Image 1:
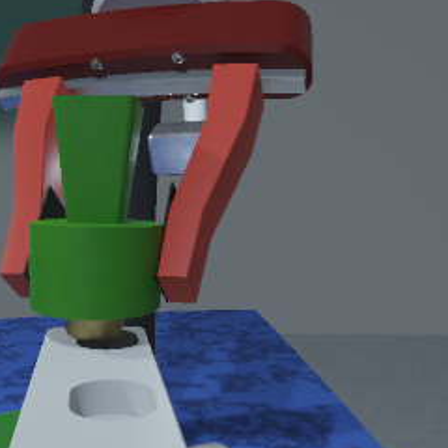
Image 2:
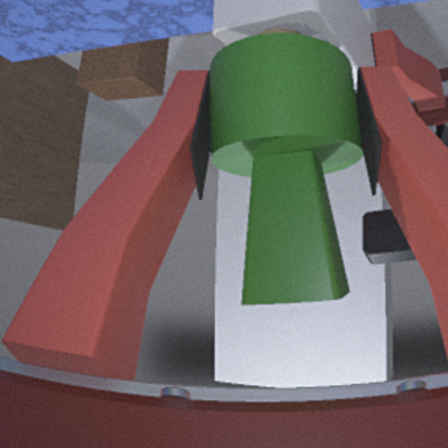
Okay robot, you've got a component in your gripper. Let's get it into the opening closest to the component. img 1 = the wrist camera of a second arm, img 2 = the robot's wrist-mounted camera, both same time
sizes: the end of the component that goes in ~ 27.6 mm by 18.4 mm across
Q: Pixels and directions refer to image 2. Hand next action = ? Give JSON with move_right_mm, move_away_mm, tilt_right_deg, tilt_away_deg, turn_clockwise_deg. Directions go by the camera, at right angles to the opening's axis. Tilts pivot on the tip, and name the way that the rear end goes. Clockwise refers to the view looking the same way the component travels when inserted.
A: {"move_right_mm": 4.8, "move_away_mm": 2.1, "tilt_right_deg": -2, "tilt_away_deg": 0, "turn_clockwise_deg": -10}
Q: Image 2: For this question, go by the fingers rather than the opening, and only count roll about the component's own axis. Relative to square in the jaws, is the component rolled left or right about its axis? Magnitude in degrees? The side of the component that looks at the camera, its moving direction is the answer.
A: 11.8° left
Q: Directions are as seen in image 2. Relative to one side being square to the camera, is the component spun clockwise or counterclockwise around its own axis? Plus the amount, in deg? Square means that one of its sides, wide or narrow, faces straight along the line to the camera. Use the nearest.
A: 10.8° counterclockwise
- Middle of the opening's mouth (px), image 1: (106, 338)
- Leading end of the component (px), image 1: (95, 330)
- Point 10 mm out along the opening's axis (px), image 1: (106, 309)
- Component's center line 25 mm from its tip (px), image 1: (96, 258)
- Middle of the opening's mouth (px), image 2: (295, 44)
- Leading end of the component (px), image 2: (280, 47)
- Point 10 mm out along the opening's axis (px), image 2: (296, 72)
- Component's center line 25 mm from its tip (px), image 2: (286, 121)
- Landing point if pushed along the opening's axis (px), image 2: (280, 42)
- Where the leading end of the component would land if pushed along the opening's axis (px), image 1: (95, 336)
